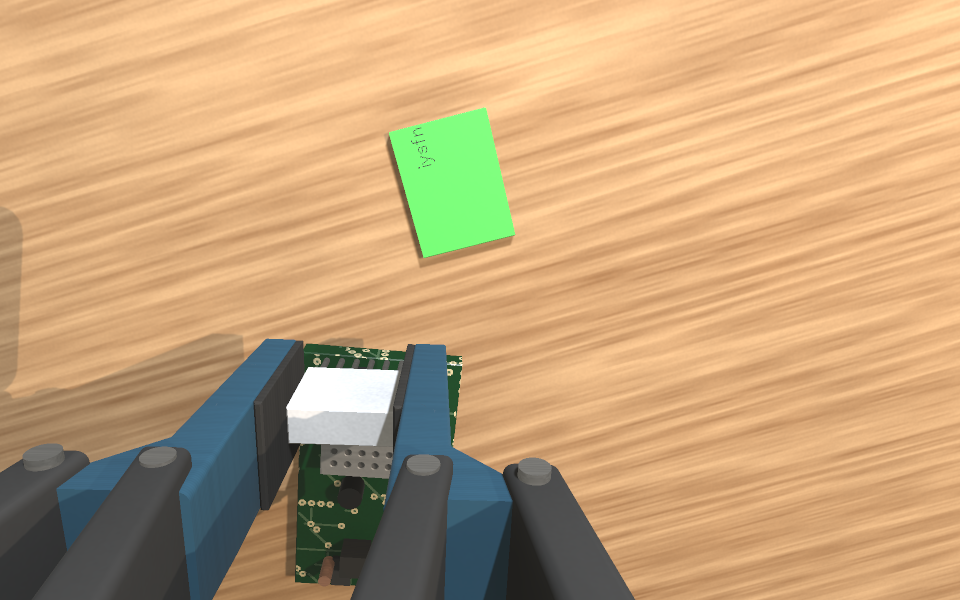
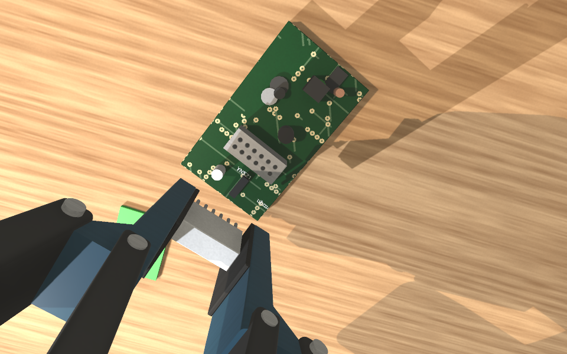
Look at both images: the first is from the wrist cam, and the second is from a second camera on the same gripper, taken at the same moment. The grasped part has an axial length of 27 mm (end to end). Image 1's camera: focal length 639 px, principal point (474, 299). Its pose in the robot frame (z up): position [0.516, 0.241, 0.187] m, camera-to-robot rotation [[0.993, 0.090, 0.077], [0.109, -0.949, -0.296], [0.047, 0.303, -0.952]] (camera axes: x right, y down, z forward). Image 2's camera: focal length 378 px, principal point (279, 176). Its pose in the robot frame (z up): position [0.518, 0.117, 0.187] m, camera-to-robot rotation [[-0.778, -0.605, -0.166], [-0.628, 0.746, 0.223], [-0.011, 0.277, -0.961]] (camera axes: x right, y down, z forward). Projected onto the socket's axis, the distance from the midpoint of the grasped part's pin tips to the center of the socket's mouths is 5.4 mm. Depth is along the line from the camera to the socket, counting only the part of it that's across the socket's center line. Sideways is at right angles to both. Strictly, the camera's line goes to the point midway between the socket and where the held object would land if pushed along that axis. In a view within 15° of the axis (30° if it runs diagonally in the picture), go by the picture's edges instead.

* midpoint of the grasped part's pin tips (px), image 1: (364, 368)
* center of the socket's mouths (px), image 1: (368, 460)
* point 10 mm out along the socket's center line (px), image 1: (363, 482)
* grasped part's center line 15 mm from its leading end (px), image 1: (353, 399)
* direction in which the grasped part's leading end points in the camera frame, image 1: [0.00, -0.34, 0.94]
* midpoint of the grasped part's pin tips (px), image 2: (215, 216)
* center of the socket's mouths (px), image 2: (255, 157)
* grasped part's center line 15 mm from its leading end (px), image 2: (209, 231)
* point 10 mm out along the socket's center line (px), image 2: (253, 163)
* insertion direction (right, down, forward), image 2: [0.01, -0.28, 0.96]
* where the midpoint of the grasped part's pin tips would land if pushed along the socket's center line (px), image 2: (217, 211)
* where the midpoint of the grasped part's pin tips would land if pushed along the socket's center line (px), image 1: (367, 359)
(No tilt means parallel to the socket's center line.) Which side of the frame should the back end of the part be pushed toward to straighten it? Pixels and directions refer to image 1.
Right
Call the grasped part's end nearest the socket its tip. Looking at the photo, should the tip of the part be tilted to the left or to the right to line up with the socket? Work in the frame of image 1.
To the left.
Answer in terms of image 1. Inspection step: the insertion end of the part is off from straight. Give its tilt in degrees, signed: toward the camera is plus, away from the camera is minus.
3°
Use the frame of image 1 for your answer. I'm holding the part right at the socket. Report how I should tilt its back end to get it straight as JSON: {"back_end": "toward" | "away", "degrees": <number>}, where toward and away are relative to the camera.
{"back_end": "toward", "degrees": 3}
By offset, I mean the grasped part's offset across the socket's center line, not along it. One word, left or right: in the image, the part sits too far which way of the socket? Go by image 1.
left
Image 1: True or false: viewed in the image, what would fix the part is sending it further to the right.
True
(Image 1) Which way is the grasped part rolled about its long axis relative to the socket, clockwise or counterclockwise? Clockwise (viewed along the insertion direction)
counterclockwise
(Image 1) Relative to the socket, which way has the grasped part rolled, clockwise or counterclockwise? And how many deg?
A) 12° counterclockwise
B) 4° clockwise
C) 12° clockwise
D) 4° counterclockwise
D
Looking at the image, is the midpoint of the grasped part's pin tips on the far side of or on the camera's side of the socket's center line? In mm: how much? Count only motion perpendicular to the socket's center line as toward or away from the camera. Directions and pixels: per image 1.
27.3 mm to the camera's side
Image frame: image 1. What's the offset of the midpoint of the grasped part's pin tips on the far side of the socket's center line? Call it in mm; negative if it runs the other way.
-27.3
